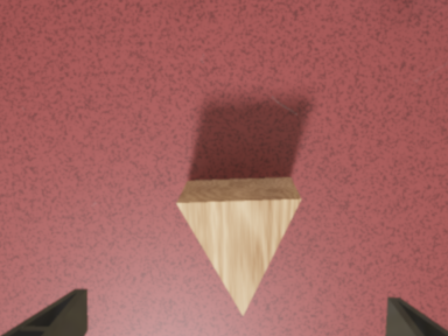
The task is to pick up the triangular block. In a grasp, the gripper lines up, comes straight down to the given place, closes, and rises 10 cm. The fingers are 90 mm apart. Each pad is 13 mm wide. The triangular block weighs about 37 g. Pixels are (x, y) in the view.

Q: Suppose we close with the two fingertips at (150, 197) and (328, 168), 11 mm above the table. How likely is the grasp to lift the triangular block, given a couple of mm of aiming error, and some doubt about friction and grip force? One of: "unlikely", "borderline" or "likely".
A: likely
